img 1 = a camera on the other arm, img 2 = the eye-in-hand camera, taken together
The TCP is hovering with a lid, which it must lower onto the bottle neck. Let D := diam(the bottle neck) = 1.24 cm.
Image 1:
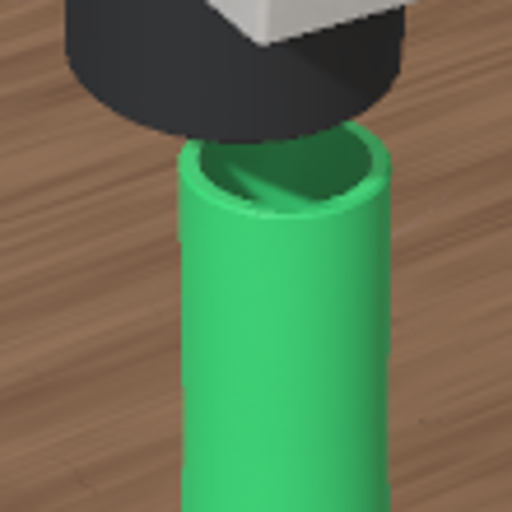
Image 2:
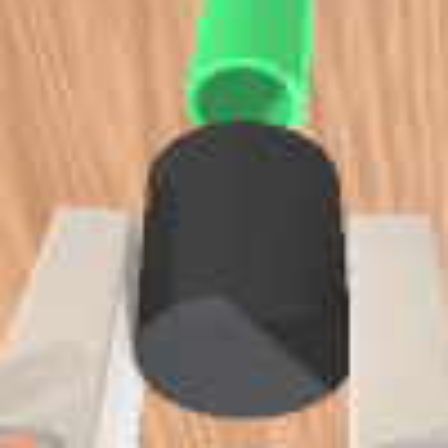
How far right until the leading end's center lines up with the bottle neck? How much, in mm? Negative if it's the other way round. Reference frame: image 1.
3
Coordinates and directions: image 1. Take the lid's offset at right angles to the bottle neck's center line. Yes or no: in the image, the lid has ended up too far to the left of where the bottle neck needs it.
Yes
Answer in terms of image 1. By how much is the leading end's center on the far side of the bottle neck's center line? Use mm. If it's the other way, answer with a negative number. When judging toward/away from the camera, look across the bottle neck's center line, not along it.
-2
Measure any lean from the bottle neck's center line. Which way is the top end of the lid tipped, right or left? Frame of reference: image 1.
It's tipped right.
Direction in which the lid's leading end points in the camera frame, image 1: [0.02, 0.88, 0.47]
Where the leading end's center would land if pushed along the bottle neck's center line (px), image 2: (249, 130)
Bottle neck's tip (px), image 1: (285, 158)
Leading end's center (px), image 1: (232, 50)
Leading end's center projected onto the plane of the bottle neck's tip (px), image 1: (234, 177)
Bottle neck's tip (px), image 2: (244, 104)
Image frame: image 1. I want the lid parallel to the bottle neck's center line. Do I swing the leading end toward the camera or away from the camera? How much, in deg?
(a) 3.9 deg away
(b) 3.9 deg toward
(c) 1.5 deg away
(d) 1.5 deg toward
b
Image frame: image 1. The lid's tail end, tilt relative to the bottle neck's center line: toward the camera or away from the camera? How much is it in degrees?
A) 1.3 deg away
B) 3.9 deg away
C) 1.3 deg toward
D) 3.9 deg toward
D
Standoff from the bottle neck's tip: 8 mm
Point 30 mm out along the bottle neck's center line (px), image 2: (218, 335)
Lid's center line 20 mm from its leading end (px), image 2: (243, 347)
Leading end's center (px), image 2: (243, 187)
